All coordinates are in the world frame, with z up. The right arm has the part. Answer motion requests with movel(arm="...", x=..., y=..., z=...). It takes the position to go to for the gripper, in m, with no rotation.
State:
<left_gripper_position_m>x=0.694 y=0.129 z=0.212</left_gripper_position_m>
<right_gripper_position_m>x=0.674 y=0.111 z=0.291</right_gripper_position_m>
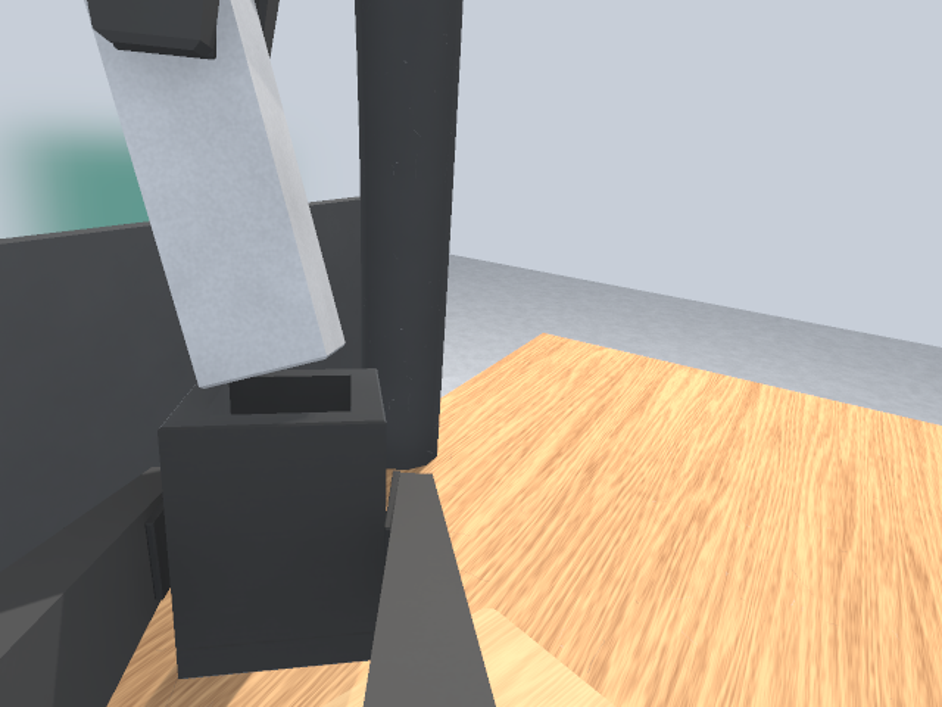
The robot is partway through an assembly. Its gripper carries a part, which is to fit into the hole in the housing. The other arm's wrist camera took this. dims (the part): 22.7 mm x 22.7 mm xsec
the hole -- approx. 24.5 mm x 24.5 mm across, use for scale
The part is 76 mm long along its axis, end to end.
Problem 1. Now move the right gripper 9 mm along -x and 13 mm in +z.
movel(arm="right", x=0.665, y=0.111, z=0.304)
